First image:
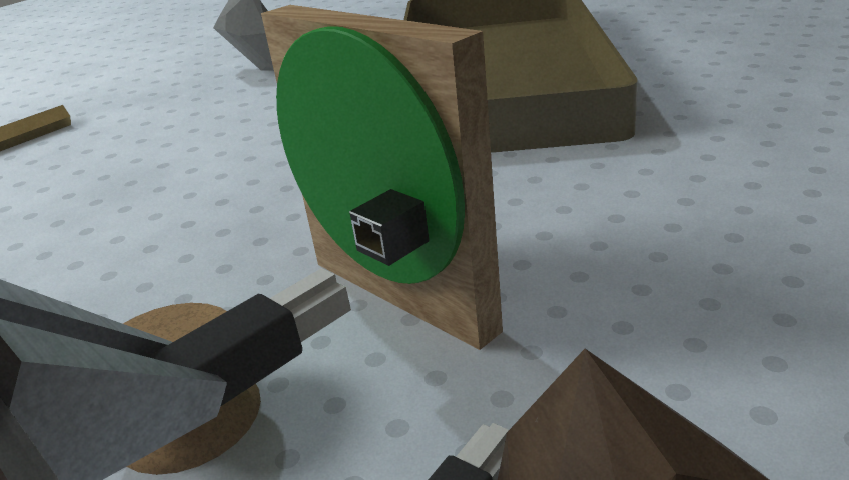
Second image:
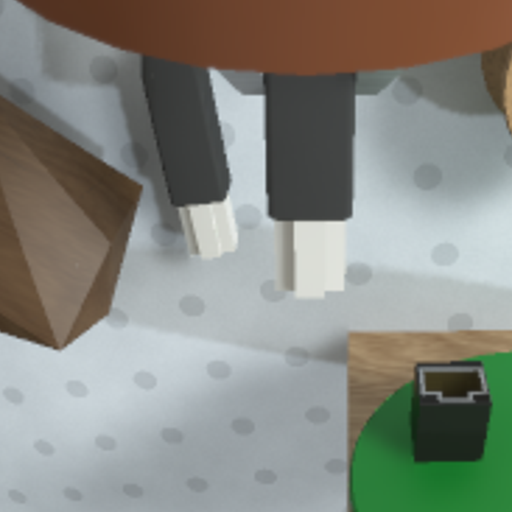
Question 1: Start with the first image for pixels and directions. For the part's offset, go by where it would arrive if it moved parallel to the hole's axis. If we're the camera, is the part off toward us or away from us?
toward us
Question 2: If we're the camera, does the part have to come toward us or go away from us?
away from us
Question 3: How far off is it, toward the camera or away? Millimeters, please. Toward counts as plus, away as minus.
+31 mm
